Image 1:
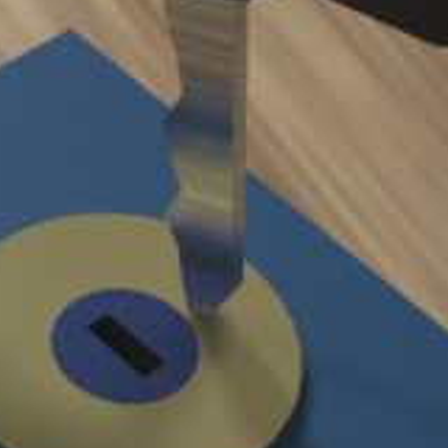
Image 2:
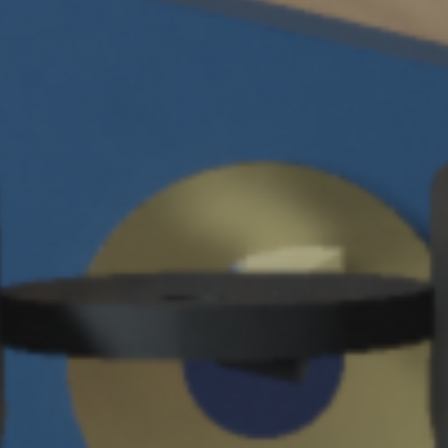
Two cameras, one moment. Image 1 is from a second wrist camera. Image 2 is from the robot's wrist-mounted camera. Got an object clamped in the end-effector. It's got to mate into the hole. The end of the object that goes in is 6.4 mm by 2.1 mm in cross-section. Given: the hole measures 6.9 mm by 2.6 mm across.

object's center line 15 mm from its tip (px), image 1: x=203, y=154
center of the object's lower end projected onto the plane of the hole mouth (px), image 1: x=203, y=308
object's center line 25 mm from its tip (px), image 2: x=257, y=288
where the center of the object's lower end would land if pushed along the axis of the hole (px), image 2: x=305, y=260
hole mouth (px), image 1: x=125, y=345
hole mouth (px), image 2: x=263, y=358
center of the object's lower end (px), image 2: x=305, y=260
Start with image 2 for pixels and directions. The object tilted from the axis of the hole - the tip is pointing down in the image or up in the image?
down
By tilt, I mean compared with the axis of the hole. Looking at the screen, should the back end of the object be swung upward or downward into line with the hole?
downward
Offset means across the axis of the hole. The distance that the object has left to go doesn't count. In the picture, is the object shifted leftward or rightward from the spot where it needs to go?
It's shifted rightward.
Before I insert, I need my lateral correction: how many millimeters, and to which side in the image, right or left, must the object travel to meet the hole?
3.1 mm, left
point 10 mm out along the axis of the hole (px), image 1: x=139, y=263
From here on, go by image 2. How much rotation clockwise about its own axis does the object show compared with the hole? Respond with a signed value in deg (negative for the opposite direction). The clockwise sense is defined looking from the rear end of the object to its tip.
-15
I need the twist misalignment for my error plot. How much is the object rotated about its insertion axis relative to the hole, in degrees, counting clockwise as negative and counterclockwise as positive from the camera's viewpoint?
15°
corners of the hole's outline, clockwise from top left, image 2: x=223, y=332, x=311, y=352, x=303, y=385, x=215, y=365
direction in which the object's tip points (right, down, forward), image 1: [0.00, 0.68, 0.74]
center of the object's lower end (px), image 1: x=203, y=305
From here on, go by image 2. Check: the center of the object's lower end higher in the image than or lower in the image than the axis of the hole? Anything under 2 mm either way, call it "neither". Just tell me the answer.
higher
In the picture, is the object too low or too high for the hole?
It's too high in the picture.
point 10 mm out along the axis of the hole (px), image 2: x=273, y=383
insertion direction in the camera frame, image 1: [-0.15, 0.54, 0.83]
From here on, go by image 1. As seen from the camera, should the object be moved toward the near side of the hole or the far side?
near
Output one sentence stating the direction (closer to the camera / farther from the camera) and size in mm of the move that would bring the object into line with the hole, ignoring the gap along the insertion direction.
Move it 5.7 mm closer to the camera.
